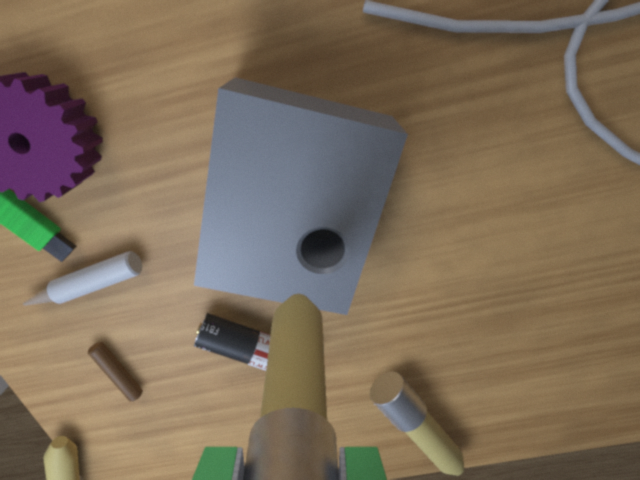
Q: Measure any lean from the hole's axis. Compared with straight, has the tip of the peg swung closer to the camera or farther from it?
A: farther

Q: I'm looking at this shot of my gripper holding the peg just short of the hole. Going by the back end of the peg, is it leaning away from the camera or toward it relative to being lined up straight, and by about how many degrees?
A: Toward the camera, 2°

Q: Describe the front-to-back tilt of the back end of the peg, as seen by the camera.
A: Leaning toward the camera

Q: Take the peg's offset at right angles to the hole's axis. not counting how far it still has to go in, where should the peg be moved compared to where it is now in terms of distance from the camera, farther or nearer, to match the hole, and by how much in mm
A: nearer, 15.3 mm

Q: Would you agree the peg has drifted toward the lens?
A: No

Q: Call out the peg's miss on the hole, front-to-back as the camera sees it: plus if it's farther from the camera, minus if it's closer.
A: +15.3 mm

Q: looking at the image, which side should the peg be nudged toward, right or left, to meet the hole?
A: right

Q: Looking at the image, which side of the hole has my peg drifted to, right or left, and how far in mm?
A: Left, 10.7 mm
